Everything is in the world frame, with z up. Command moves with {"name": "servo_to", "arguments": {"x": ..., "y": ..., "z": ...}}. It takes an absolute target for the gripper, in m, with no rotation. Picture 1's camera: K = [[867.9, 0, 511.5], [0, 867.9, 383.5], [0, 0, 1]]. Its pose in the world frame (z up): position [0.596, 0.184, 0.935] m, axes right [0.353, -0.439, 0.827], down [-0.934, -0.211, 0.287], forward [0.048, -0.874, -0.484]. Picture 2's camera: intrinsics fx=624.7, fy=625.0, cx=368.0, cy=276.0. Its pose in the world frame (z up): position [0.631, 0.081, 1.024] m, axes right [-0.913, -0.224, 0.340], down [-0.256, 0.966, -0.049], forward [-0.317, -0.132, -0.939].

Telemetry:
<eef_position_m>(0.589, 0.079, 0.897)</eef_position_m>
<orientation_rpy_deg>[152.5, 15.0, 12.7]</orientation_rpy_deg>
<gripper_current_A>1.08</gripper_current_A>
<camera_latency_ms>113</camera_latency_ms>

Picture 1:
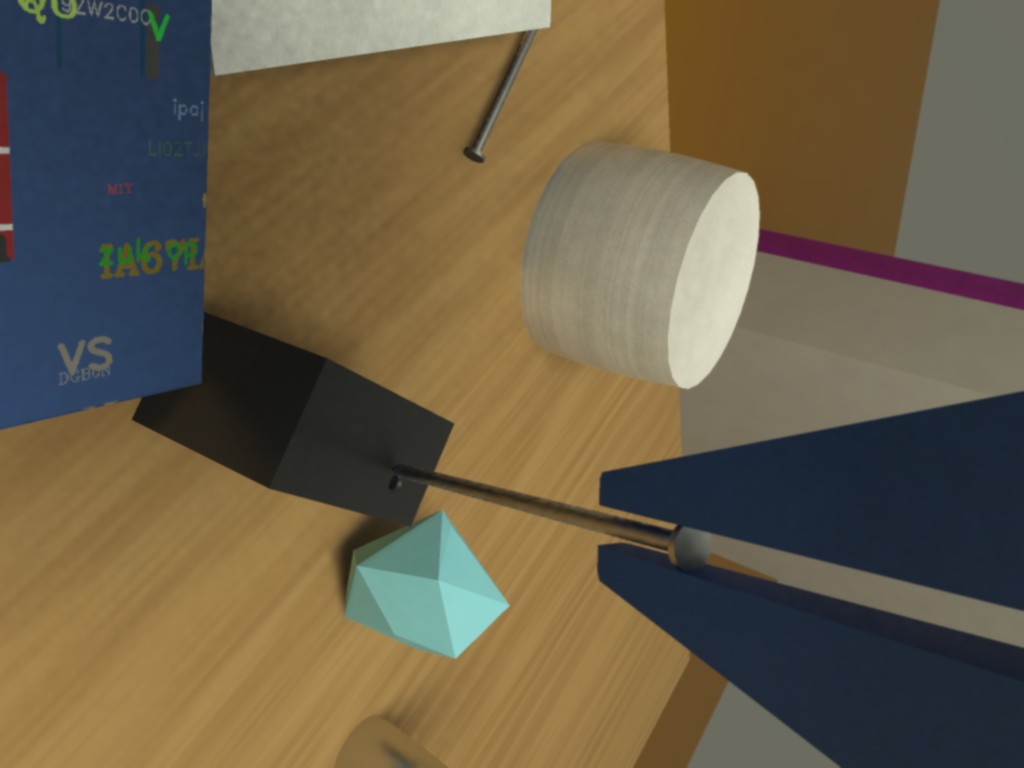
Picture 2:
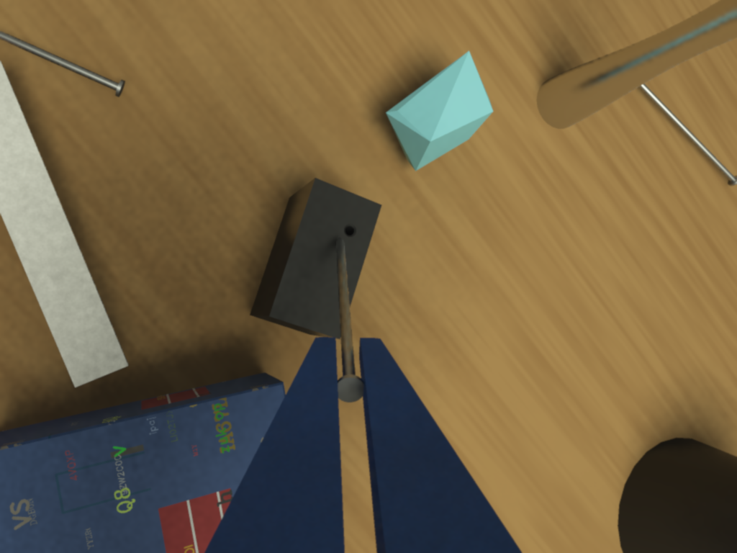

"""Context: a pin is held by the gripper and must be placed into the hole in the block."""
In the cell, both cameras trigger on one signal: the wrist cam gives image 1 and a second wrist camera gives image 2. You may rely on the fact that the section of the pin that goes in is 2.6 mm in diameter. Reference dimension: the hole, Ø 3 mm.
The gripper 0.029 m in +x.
{"name": "servo_to", "arguments": {"x": 0.618, "y": 0.079, "z": 0.897}}
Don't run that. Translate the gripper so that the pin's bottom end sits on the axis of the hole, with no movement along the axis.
{"name": "servo_to", "arguments": {"x": 0.586, "y": 0.076, "z": 0.897}}
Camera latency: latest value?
113 ms
